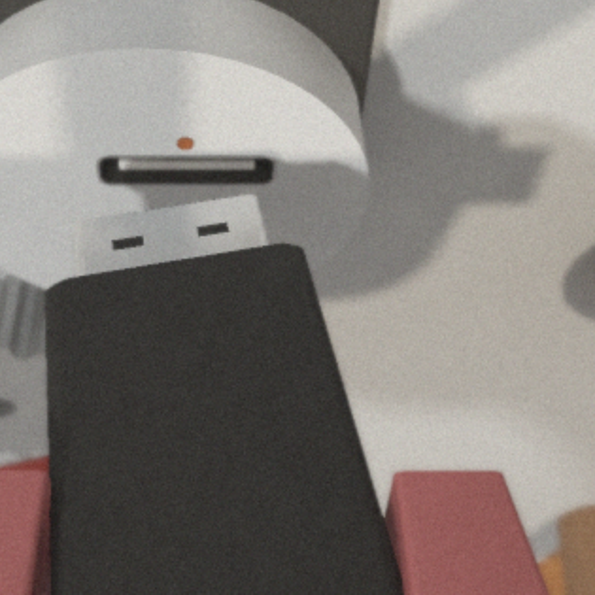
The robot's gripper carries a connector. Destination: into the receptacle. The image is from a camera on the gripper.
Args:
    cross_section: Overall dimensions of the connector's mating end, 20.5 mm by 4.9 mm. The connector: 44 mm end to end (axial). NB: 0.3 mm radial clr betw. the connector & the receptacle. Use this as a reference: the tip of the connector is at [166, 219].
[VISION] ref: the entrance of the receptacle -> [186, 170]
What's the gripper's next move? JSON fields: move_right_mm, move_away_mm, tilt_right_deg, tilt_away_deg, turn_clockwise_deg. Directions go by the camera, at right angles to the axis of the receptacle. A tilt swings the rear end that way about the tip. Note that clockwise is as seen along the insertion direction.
{"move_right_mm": 2.0, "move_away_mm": 3.8, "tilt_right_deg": -10, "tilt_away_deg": 5, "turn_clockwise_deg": 0}

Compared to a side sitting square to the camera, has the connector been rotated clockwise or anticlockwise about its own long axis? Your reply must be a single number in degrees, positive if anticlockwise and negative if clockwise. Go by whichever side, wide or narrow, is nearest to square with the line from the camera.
-3

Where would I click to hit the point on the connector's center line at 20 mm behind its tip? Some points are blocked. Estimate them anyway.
[195, 399]

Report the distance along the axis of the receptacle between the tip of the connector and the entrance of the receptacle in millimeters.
9.2 mm

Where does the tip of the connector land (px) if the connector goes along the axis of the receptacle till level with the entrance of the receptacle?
[170, 150]

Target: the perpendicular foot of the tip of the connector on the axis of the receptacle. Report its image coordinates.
[184, 239]
